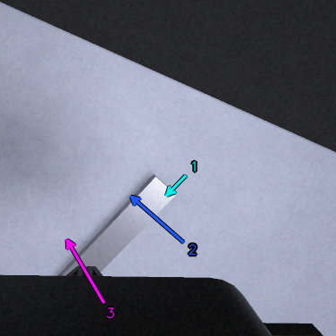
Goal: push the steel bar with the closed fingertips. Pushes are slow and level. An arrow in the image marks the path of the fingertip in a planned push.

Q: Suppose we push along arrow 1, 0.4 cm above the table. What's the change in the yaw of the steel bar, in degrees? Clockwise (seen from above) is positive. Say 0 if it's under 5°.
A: 0
